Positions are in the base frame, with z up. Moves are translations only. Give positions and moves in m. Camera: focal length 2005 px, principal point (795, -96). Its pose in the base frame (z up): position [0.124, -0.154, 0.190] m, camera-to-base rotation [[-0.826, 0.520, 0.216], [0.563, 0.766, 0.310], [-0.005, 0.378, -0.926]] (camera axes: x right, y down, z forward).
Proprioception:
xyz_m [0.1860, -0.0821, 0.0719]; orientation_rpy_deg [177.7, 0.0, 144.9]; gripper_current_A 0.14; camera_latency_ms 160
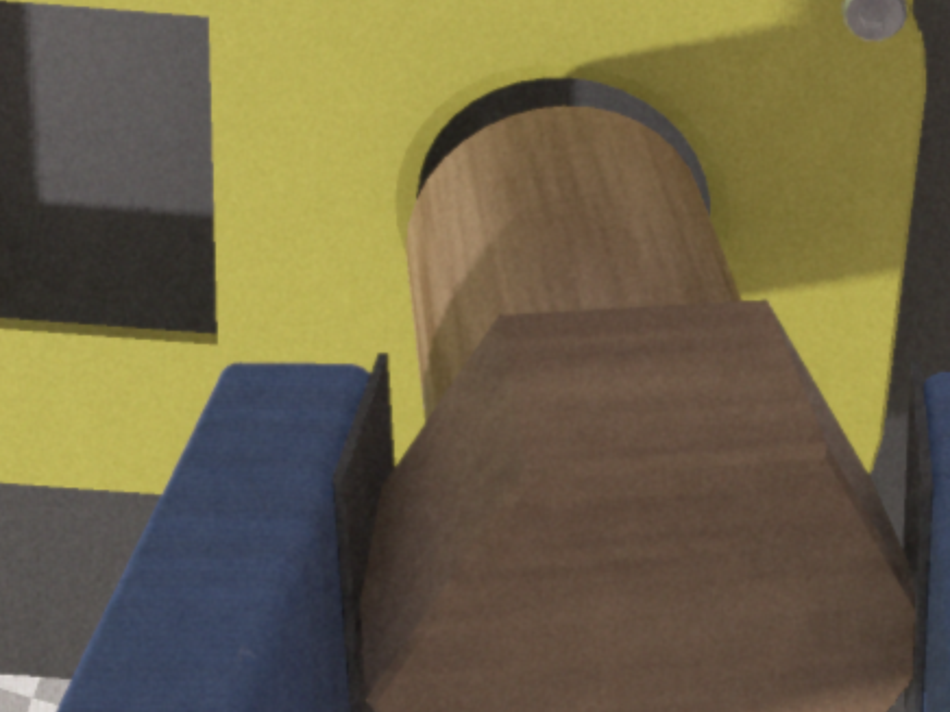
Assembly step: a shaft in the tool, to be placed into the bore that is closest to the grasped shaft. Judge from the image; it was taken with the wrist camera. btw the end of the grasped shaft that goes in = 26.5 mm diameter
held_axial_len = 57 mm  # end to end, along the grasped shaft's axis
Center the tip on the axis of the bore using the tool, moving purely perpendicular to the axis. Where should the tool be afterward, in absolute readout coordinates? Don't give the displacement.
[0.1866, -0.0810, 0.0719]
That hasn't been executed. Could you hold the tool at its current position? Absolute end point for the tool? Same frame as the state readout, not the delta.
[0.1860, -0.0821, 0.0719]
